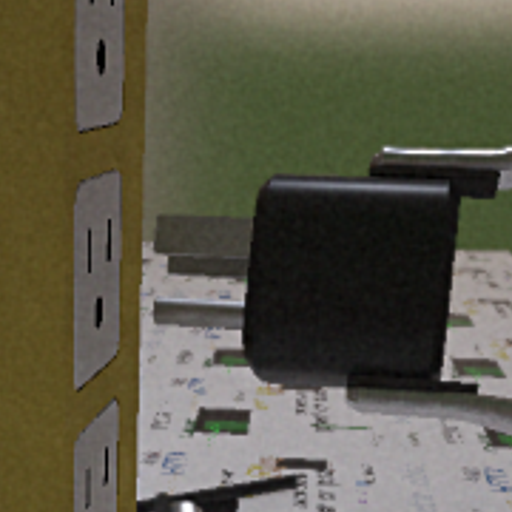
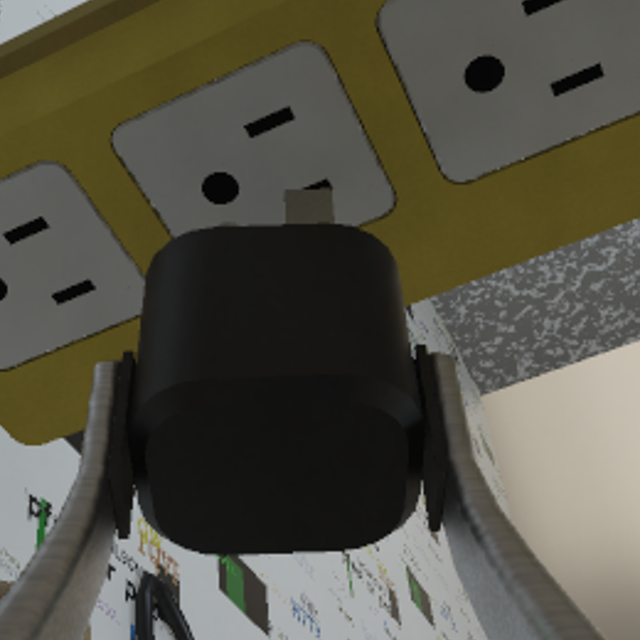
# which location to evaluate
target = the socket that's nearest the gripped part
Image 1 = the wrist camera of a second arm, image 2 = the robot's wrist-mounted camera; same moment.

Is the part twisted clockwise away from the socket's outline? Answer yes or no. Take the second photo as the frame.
Yes
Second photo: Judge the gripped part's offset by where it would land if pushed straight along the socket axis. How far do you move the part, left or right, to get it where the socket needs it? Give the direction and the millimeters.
2 mm left
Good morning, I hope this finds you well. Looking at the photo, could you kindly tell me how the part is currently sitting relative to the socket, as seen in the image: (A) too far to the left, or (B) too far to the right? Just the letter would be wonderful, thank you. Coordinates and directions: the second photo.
B
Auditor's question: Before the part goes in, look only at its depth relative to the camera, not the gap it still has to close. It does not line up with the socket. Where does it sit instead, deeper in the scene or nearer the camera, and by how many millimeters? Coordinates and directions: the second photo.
Deeper in the scene, 4 mm
